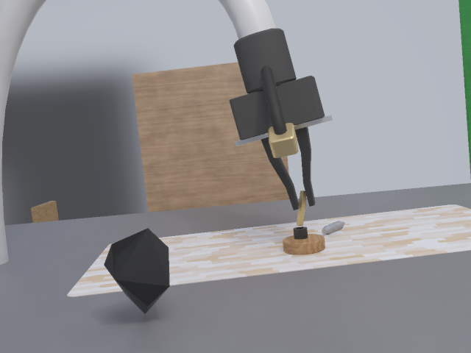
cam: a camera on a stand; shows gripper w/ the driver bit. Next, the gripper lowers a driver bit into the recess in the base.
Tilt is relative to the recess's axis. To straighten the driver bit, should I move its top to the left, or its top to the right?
Top to the left
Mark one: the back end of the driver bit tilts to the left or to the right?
right
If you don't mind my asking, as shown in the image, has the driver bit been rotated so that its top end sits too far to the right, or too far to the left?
Its top end sits 12° too far to the right.
